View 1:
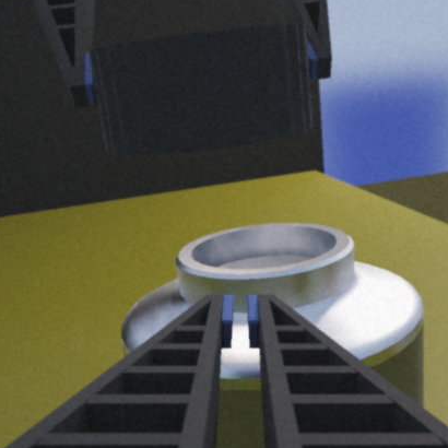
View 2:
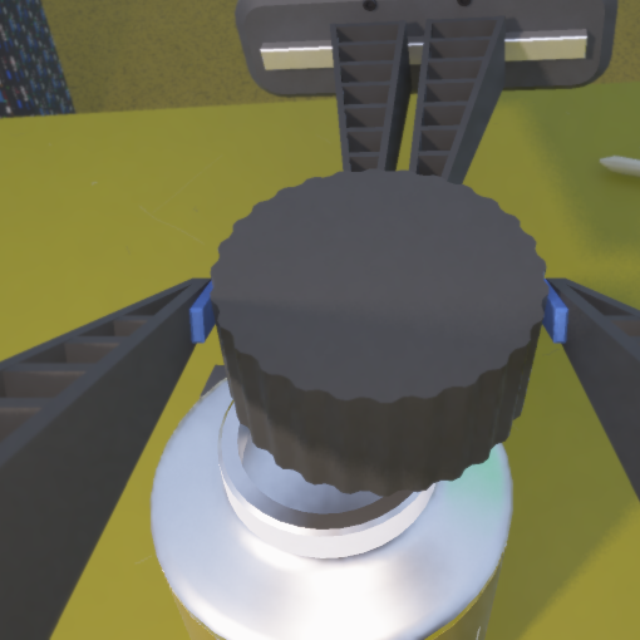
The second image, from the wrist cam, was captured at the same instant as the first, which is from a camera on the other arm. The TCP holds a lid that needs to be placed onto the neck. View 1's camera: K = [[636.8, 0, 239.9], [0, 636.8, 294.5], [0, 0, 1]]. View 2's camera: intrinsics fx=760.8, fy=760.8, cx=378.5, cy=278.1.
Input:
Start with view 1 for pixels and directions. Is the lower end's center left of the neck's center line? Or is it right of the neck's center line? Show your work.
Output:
Lower end at [209, 137], neck at [263, 245]
Gap along the axis ≈ 30.4 mm
Pushed straight on, it lands at [222, 244]
Its miss has a component of 40.3 px left
Scale that way ≈ 3.53 px/mm
Offset = 40.3 / 3.53 = 11.4 mm
=> left

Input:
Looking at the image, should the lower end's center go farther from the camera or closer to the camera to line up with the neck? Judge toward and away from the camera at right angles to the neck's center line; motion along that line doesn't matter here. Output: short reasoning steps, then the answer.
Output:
View 1: lower end at [209, 137], neck at [263, 245]
View 2: lower end at [378, 363], neck at [329, 430]
Let g be the gap along the axis, d the offset away from view 1's camera, and s the offset to the right in view 1
s ≈ -11.4 mm
In view 1 it looks 30.5 mm out along the axis: 0.96 g + 0.28 d + 0.01 s = 30.5
In view 2 it looks 11.5 mm out along the axis: 0.58 g - 0.79 d + 0.17 s = 11.5
Solving: g = 30.4 mm, d = 5.3 mm
=> closer
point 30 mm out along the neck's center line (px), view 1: [252, 136]
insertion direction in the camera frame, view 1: [0.10, 0.93, 0.35]
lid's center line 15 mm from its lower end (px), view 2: [378, 308]
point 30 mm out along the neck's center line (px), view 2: [322, 339]
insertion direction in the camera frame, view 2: [0.00, 0.73, 0.68]
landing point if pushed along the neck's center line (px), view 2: [378, 455]

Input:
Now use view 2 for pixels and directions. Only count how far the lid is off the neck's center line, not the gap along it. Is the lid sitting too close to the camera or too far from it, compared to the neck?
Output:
Too close

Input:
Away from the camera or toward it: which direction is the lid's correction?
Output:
Away from the camera.
